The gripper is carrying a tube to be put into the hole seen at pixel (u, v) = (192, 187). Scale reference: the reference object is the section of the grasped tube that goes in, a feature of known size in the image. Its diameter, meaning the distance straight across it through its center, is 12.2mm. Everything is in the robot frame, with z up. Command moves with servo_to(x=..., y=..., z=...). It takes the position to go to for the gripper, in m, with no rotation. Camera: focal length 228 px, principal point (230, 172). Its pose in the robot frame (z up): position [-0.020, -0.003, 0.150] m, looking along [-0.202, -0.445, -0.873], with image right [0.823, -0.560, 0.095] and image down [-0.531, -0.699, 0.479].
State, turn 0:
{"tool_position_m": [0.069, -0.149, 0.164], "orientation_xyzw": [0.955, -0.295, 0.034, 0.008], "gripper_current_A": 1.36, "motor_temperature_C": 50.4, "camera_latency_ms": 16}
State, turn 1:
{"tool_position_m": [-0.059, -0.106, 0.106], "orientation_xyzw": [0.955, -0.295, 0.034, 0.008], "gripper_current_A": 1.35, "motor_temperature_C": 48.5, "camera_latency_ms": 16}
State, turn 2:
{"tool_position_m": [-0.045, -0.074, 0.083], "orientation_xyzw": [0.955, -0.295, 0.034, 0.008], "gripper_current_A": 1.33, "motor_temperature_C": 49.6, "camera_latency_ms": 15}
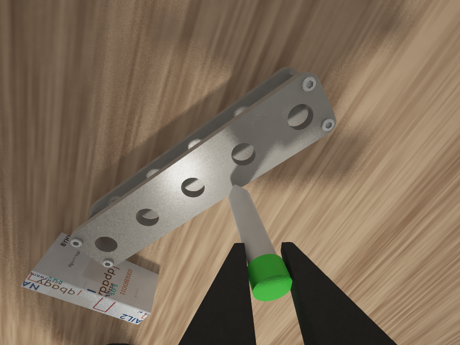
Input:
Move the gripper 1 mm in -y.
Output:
servo_to(x=-0.045, y=-0.075, z=0.083)
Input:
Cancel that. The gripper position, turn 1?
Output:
[-0.059, -0.106, 0.106]
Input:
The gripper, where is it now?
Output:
[-0.045, -0.074, 0.083]
